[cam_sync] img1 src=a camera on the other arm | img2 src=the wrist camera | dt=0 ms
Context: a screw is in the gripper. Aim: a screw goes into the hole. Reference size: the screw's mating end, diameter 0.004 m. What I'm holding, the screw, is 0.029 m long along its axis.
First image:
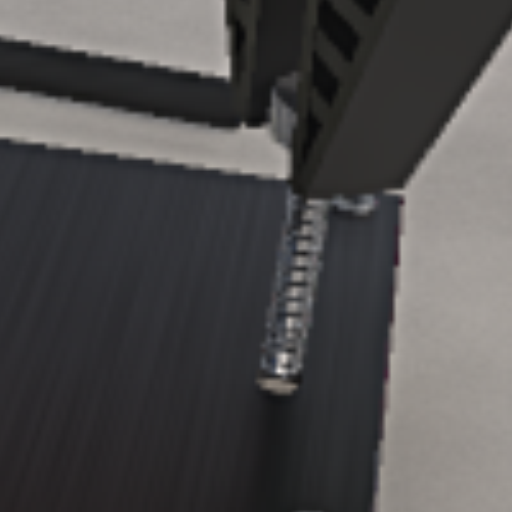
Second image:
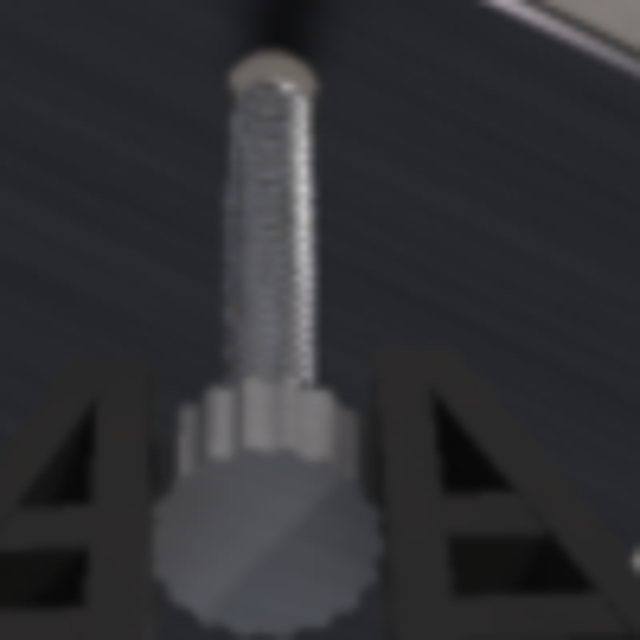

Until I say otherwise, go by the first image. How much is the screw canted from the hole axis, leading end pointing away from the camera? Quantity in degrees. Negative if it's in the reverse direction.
2
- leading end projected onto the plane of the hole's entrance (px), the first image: (278, 378)
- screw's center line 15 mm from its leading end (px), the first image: (303, 233)
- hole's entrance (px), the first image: (278, 378)
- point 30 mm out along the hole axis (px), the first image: (316, 97)
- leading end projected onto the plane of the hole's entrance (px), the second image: (273, 92)
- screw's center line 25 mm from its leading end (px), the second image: (266, 466)
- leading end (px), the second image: (271, 109)
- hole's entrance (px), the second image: (272, 92)
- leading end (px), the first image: (280, 365)
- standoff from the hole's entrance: 1 mm
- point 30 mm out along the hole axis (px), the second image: (232, 530)
